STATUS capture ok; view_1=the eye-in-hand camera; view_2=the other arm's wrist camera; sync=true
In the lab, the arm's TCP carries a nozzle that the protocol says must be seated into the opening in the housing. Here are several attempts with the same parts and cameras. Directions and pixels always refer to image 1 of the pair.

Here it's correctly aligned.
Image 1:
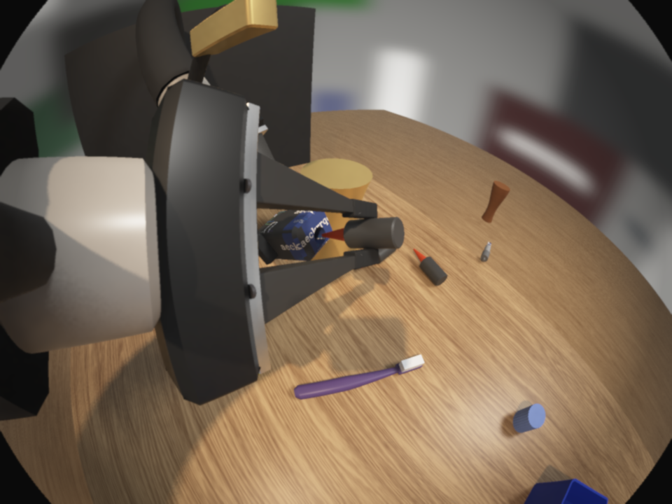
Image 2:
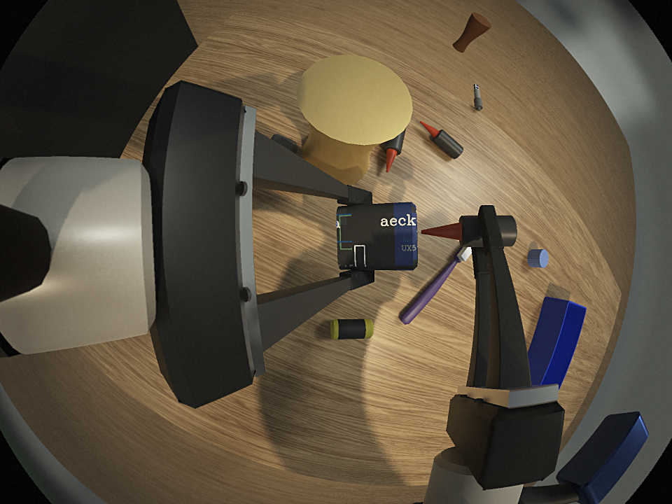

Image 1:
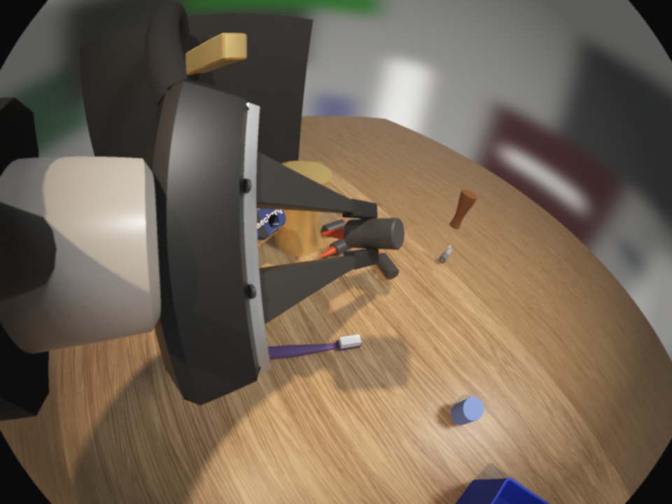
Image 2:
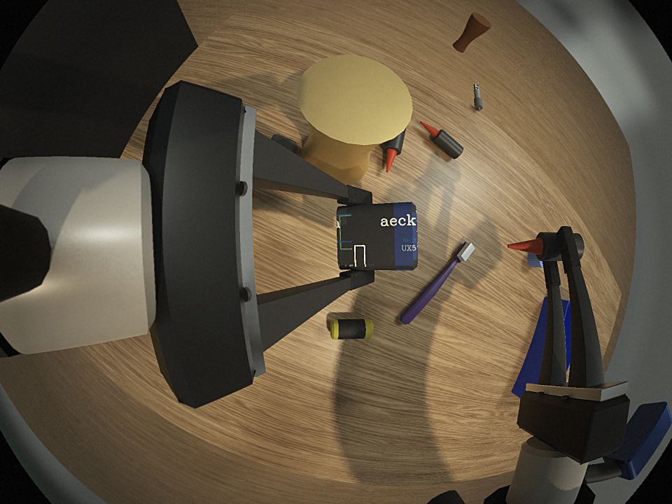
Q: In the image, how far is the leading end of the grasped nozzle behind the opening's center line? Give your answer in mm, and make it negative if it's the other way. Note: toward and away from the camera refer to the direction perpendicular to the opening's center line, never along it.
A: -5.0
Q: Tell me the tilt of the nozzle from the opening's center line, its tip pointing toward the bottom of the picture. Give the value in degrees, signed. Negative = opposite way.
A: 1
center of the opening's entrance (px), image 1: [273, 221]
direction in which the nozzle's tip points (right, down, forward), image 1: [-0.80, -0.04, 0.60]
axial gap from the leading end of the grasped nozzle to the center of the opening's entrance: 63.9 mm

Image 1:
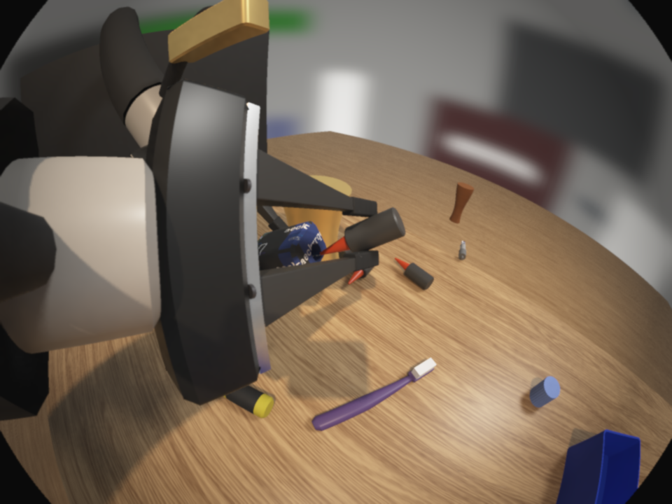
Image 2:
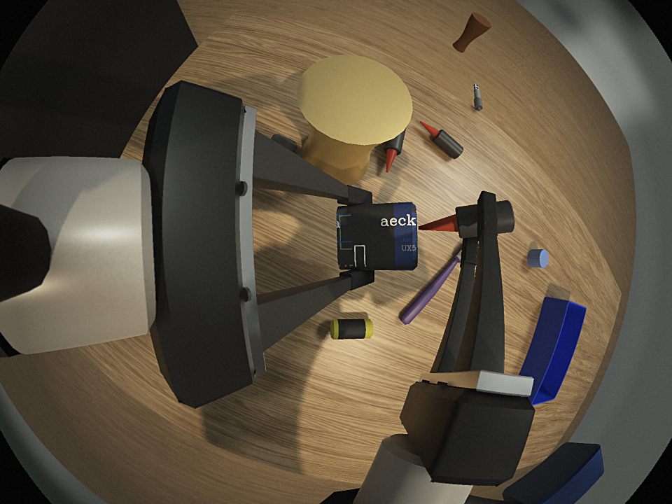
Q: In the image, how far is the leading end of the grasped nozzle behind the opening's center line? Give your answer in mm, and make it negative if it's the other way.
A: 4.2
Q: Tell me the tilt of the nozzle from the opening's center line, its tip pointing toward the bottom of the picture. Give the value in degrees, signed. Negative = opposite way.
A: 11
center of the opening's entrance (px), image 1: [316, 252]
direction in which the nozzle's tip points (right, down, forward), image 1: [-0.83, 0.34, 0.43]
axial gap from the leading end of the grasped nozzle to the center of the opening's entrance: 0.8 mm

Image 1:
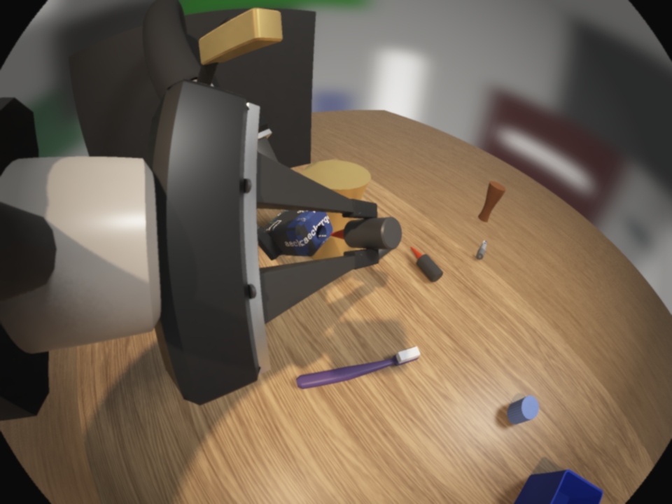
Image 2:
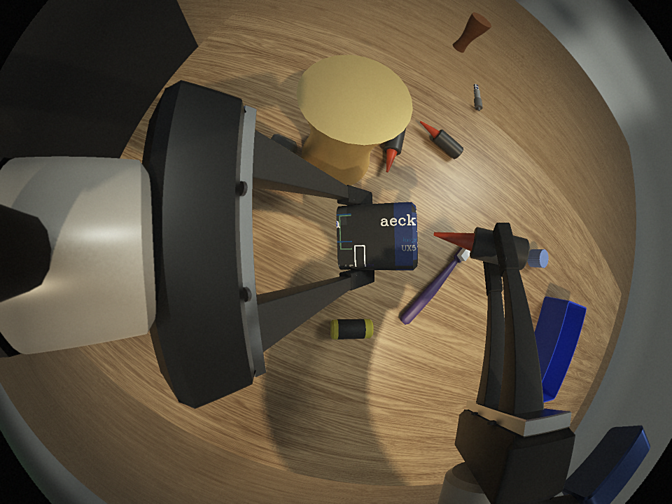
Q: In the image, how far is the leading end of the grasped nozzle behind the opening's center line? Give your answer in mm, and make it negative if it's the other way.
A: -0.4
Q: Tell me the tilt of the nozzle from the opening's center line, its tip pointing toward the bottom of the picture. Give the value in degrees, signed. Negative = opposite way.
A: 0
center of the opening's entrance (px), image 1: [321, 232]
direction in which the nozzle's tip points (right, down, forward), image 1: [-0.62, -0.03, 0.78]
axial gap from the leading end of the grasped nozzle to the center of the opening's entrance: 10.8 mm
